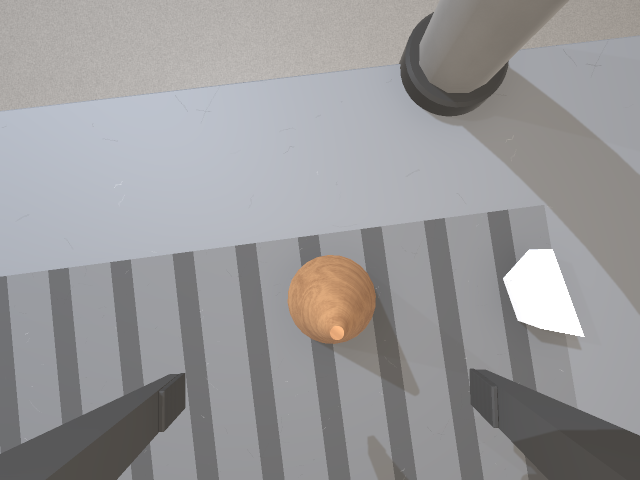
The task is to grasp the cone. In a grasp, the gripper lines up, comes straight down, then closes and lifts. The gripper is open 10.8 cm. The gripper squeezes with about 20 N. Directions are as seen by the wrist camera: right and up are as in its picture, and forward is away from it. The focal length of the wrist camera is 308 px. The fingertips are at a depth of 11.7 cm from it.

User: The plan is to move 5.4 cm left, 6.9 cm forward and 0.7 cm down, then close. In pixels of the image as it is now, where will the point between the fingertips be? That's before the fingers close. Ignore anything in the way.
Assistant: [234, 345]

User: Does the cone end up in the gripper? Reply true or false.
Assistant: false

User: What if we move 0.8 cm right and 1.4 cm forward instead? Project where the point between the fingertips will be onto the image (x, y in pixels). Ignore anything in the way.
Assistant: [345, 371]

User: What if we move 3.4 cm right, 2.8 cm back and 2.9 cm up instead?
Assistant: [446, 335]

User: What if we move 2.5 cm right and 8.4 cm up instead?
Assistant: [393, 167]

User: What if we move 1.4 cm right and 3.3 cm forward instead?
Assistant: [353, 355]
